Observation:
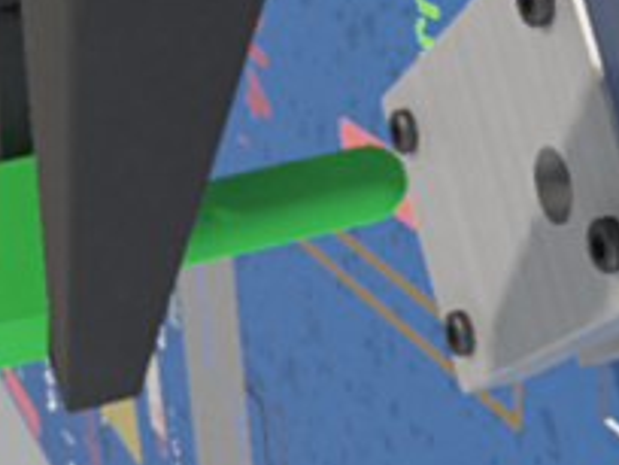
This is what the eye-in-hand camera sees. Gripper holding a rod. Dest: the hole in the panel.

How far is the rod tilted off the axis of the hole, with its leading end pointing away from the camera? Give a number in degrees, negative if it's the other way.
-3.4
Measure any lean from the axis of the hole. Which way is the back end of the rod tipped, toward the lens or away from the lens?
Away from the lens
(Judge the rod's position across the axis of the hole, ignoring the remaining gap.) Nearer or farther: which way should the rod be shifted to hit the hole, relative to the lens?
Nearer
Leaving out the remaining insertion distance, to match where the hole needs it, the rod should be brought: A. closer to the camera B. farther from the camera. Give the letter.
A
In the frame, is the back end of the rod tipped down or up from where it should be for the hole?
down
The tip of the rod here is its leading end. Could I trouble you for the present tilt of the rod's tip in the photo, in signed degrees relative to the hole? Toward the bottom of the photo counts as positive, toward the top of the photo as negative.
-1.6°
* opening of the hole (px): (553, 185)
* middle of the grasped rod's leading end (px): (404, 174)
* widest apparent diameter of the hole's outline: 81 px
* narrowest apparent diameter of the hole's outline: 36 px
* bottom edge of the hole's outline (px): (560, 225)
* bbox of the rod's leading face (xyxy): [398, 156, 411, 191]
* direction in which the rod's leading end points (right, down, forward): [0.97, -0.23, 0.10]
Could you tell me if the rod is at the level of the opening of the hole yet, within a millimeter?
no
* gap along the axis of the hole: 12 mm
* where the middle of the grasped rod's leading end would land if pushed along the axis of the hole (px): (537, 147)
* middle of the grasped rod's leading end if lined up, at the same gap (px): (419, 213)
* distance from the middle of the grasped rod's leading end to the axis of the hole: 4 mm
